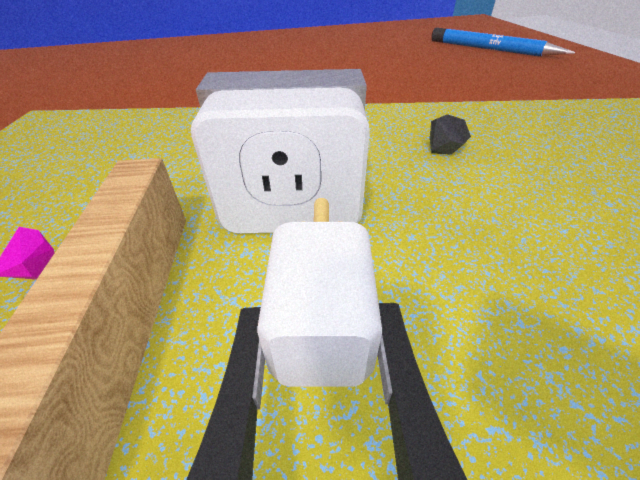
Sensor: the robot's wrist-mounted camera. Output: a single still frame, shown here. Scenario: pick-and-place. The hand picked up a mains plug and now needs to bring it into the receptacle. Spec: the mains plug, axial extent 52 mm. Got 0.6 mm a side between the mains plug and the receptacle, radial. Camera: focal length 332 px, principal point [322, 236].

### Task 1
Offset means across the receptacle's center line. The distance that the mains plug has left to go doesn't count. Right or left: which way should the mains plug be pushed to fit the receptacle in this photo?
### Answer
It should be pushed to the left.
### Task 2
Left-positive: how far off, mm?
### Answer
-15.0 mm
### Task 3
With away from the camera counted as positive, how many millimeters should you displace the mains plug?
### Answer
-2.6 mm
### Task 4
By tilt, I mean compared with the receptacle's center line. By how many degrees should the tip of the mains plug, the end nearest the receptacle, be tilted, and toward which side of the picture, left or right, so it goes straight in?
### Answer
2.1° to the left
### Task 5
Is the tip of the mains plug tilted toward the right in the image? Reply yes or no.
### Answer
yes
